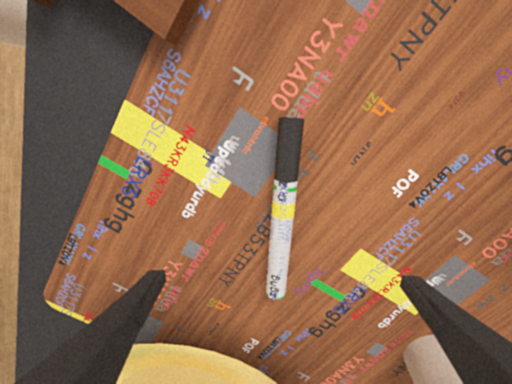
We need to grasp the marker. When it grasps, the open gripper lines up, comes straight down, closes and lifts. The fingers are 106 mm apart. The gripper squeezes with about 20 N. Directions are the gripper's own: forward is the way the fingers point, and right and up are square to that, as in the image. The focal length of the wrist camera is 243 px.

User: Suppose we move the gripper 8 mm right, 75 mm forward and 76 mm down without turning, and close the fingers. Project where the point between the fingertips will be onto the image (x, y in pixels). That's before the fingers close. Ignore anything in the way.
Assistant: (281, 288)

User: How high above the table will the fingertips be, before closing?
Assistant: 4 mm

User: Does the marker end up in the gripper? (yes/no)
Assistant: yes

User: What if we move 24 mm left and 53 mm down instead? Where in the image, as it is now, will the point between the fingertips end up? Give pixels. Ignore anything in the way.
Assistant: (232, 355)

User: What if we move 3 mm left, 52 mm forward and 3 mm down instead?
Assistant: (270, 226)
